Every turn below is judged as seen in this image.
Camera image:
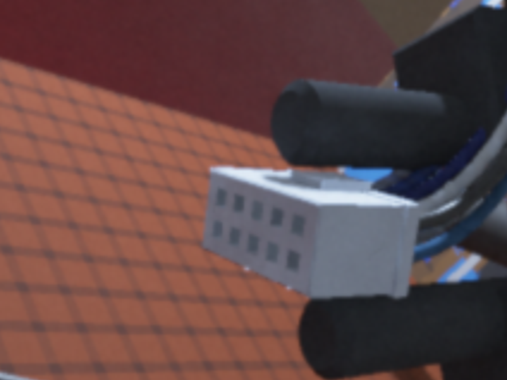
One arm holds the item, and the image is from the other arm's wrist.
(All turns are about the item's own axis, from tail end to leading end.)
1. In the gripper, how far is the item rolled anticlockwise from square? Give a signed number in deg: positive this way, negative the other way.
-24
